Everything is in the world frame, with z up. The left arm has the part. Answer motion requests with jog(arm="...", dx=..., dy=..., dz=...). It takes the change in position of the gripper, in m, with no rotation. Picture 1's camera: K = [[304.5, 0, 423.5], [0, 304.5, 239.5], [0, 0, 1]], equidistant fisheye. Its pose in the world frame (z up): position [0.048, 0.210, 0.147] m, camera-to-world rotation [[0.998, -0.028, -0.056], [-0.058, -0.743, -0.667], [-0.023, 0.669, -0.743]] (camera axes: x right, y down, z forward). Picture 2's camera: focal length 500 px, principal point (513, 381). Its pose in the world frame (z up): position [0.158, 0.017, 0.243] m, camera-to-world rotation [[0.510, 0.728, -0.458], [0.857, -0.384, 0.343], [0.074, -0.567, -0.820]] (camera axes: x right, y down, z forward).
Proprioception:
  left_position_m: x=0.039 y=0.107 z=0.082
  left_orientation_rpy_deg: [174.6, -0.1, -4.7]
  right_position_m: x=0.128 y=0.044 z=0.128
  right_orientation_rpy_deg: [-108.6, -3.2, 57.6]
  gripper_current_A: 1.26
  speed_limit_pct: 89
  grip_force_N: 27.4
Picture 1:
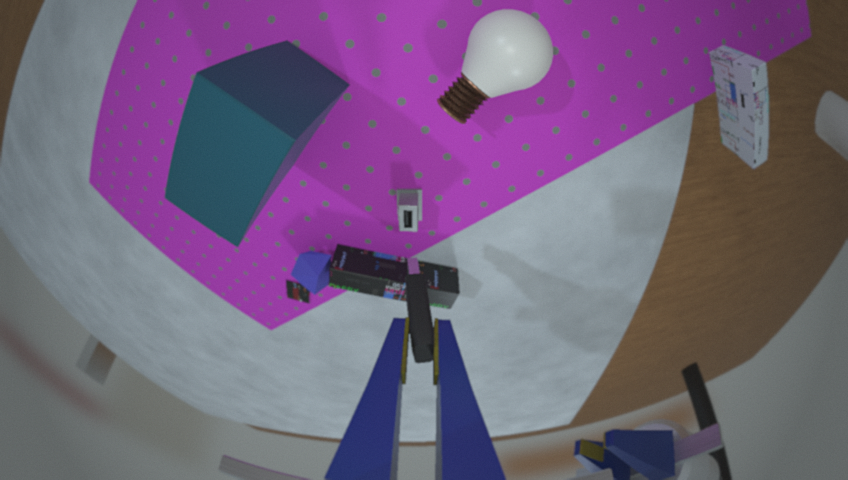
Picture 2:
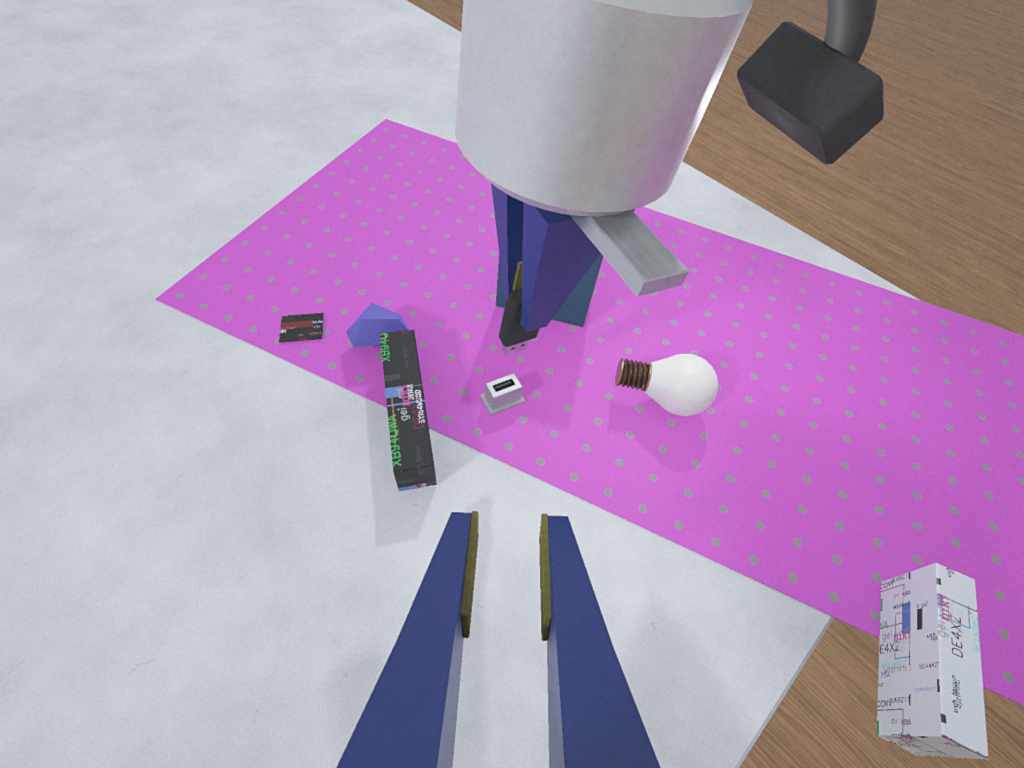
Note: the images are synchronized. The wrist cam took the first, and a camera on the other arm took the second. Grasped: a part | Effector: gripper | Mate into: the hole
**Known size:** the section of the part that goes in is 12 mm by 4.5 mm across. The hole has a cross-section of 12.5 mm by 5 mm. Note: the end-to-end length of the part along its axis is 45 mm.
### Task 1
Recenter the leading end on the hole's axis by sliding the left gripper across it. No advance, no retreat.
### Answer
jog(arm="left", dx=-0.004, dy=-0.001, dz=0.000)
